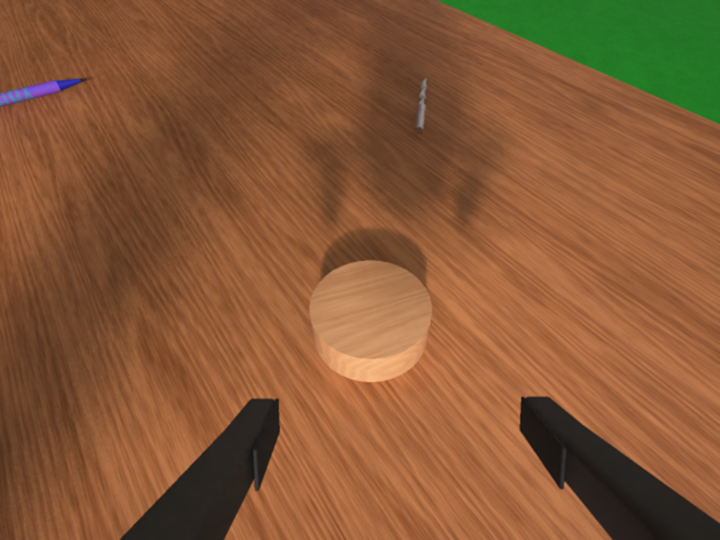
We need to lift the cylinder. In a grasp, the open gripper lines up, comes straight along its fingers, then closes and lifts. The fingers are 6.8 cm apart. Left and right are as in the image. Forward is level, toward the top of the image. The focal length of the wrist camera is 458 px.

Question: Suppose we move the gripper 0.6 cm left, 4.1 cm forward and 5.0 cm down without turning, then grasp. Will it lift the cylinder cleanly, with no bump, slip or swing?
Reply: No.

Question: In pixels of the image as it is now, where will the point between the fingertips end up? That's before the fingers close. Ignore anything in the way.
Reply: [374, 370]

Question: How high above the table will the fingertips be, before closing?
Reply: 2.5 cm

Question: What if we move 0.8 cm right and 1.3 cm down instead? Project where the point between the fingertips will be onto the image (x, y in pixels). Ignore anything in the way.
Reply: [422, 432]

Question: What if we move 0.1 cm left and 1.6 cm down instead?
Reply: [392, 436]

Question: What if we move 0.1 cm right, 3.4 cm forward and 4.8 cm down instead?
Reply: [391, 385]
